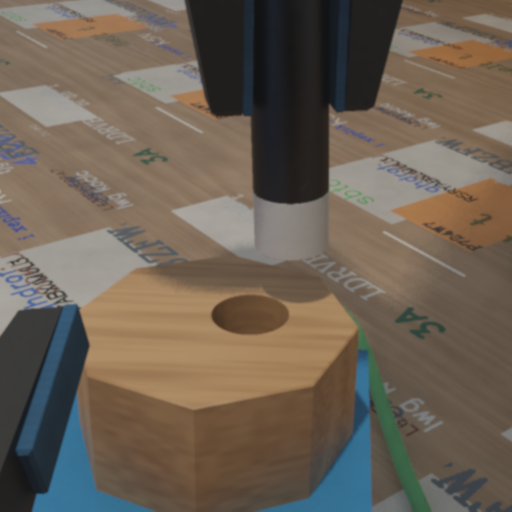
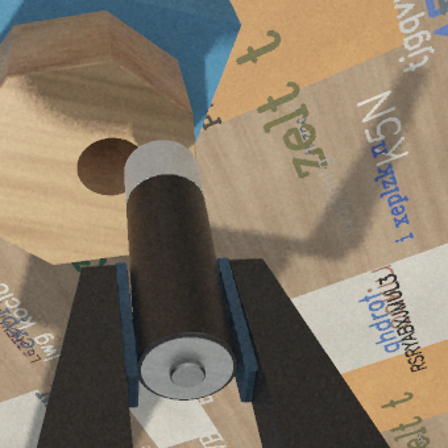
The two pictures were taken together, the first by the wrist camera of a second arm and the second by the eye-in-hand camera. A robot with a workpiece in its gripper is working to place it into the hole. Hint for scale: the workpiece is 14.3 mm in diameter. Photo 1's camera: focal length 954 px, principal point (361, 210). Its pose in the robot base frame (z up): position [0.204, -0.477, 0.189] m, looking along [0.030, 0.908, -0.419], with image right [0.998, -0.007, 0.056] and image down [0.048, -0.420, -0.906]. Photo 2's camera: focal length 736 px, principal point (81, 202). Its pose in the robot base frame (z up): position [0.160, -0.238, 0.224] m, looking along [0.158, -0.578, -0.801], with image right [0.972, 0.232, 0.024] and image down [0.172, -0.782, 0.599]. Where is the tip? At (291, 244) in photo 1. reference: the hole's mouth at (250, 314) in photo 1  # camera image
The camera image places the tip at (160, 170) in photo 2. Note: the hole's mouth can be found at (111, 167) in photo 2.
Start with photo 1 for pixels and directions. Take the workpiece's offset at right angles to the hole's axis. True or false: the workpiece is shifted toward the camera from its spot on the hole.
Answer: False
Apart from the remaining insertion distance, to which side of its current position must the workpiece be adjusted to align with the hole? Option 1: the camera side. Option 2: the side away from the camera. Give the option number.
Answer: 1
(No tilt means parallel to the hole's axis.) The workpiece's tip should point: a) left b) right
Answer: a
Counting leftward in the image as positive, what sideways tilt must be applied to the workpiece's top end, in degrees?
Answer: -2°
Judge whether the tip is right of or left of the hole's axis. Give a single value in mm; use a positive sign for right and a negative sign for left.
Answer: 8
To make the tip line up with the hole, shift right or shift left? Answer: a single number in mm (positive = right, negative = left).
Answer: -8
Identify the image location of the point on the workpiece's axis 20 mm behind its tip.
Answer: (290, 147)
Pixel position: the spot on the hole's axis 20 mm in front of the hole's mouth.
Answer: (251, 218)
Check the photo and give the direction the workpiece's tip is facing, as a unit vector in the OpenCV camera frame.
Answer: [-0.02, 0.91, 0.42]
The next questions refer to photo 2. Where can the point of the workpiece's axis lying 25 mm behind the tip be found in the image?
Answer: (171, 253)
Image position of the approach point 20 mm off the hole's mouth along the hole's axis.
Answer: (117, 226)
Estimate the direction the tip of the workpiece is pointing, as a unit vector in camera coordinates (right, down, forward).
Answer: [0.01, -0.59, 0.80]
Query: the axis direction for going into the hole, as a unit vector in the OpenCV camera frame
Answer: [-0.02, -0.60, 0.80]
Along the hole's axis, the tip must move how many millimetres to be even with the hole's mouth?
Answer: 11 mm
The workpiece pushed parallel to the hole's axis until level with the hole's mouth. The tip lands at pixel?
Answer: (155, 140)
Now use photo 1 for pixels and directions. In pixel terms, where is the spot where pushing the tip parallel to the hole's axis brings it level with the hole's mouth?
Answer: (290, 293)
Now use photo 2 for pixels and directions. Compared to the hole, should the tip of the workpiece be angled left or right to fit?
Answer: Left.
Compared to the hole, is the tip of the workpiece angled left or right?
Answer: Right.
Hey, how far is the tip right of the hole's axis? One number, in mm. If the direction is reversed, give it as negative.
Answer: 10
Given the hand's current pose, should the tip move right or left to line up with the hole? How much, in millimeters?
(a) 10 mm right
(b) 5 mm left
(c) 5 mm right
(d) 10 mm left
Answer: d
